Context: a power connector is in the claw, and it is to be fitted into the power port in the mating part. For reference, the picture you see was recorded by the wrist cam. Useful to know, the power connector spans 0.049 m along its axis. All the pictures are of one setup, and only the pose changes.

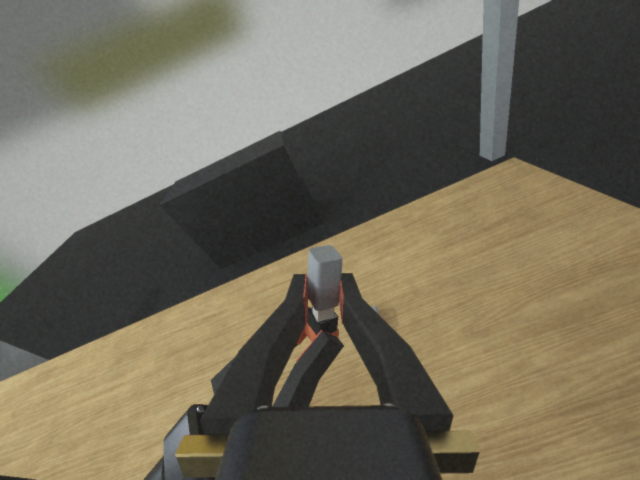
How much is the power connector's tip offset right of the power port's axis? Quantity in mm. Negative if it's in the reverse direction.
-1
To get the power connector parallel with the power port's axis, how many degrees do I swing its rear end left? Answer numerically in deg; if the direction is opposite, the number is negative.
0
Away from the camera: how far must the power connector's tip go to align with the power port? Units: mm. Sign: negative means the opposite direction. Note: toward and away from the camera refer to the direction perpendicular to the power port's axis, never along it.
2
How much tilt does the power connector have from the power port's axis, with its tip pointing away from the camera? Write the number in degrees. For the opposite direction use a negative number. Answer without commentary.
0
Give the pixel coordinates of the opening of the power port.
(322, 312)

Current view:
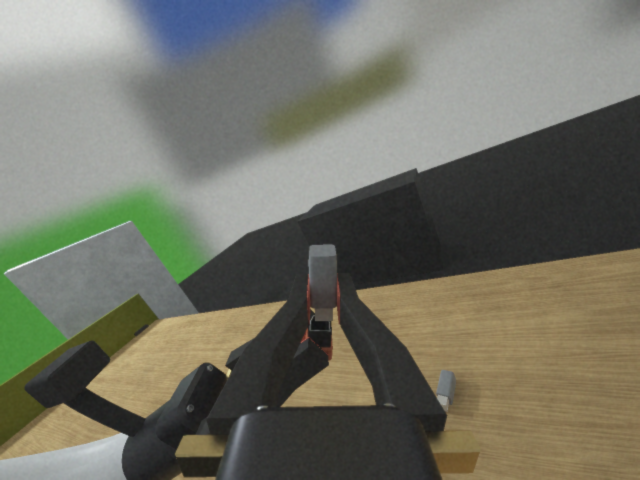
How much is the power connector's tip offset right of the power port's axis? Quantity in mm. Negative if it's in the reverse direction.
2
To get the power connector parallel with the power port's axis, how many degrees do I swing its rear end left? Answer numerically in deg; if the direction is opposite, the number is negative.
-4
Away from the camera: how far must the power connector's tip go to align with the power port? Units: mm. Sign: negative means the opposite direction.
-4
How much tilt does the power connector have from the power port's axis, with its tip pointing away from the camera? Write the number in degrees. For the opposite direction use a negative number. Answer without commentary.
0
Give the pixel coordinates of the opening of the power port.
(319, 323)

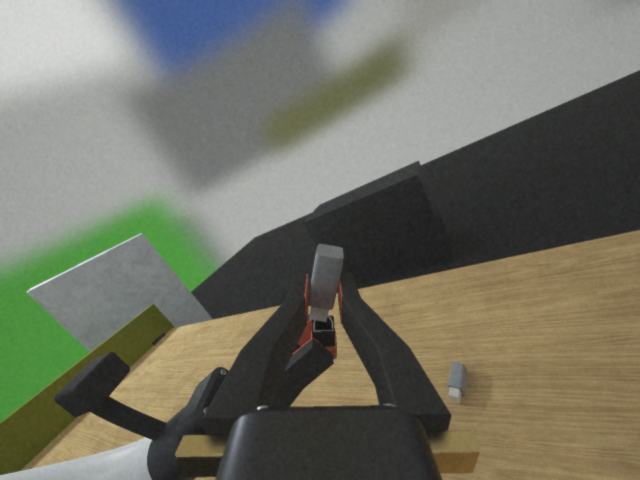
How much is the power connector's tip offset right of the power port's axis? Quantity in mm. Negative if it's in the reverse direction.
-3
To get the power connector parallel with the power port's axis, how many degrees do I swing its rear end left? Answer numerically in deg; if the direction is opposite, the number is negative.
10
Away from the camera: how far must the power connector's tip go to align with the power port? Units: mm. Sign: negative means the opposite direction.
2
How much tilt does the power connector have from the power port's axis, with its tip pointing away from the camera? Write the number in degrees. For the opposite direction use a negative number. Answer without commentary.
0
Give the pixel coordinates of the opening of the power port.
(323, 323)

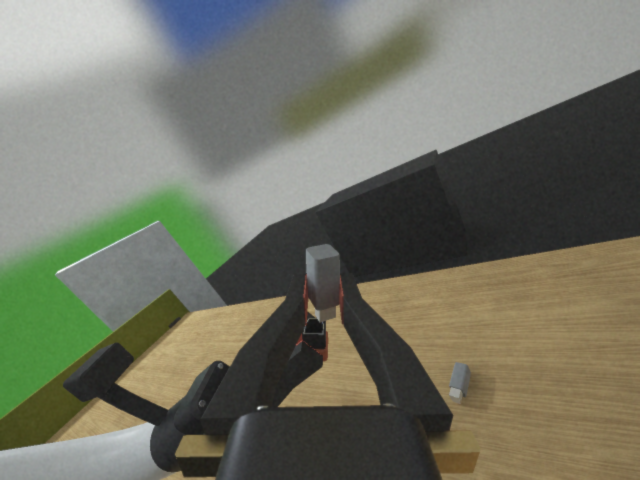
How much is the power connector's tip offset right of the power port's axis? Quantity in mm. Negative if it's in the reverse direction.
7
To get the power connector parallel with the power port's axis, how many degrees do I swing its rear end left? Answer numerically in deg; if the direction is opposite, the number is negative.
0
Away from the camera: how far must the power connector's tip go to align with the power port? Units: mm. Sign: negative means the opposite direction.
0
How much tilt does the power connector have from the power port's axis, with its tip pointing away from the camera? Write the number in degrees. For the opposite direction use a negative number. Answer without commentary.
0
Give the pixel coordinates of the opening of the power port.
(314, 326)

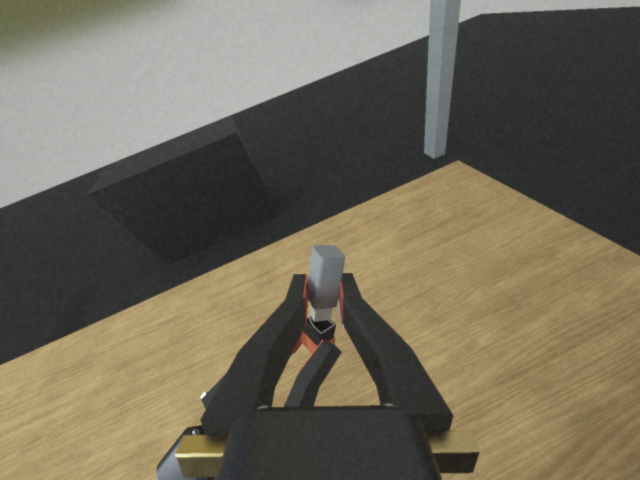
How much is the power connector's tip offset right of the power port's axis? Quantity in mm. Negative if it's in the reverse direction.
-2
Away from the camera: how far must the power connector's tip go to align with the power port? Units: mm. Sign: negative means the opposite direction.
5
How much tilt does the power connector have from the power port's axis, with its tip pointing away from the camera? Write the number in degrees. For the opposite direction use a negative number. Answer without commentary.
-7
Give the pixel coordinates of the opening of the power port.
(320, 322)

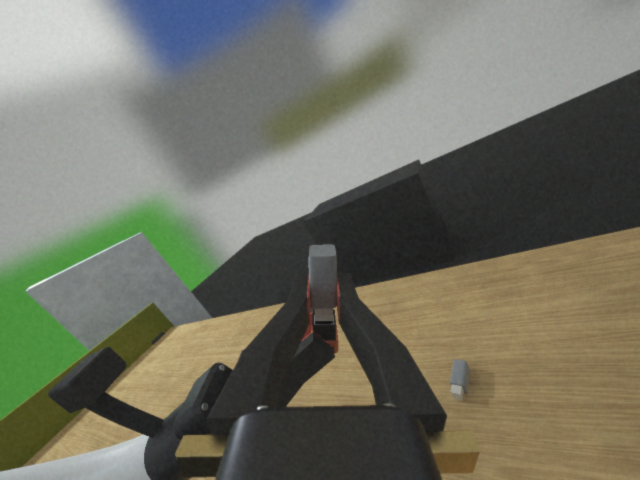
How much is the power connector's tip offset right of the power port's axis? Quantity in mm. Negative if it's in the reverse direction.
0
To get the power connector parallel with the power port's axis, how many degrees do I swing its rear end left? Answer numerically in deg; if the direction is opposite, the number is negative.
0
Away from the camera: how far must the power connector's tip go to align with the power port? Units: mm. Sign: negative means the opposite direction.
0
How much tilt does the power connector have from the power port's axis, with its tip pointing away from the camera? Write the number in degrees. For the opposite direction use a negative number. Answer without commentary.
0
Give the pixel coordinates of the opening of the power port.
(323, 317)

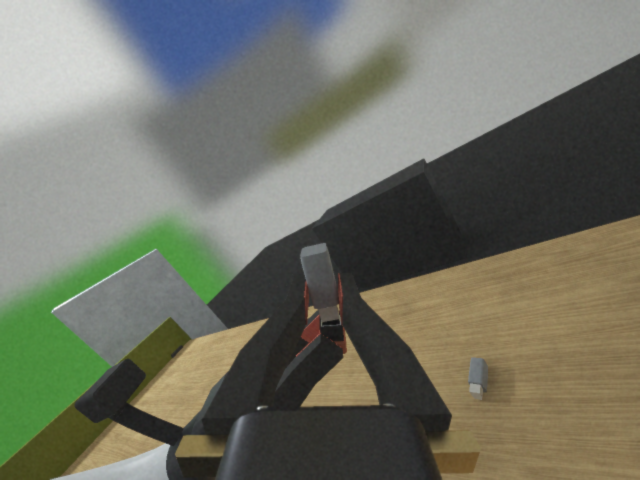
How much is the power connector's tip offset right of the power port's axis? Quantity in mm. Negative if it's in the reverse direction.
0
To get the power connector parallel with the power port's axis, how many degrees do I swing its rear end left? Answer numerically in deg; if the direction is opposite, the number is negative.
-8
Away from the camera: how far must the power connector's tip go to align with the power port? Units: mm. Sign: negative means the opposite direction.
4
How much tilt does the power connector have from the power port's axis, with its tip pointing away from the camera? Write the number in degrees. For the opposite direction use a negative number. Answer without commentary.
-3
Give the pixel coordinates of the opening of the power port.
(330, 318)

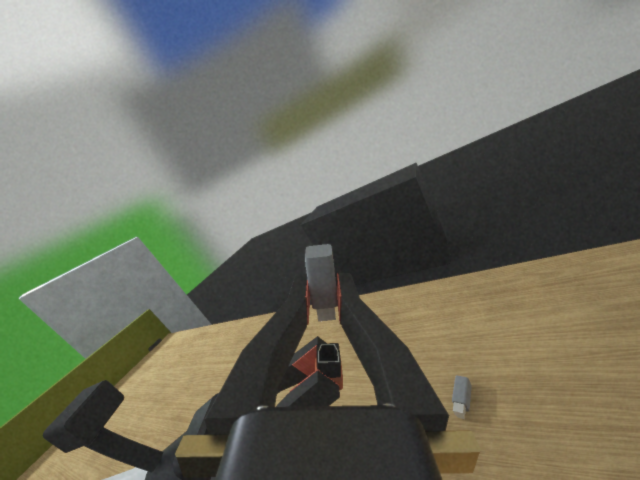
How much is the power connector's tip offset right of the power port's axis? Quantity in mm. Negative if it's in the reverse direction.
-1
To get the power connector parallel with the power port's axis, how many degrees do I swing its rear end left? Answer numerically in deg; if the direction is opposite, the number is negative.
-5
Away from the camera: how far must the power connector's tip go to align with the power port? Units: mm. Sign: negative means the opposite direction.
-12
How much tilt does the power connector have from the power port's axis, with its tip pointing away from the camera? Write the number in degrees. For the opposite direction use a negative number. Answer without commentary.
1
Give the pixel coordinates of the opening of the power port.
(328, 352)
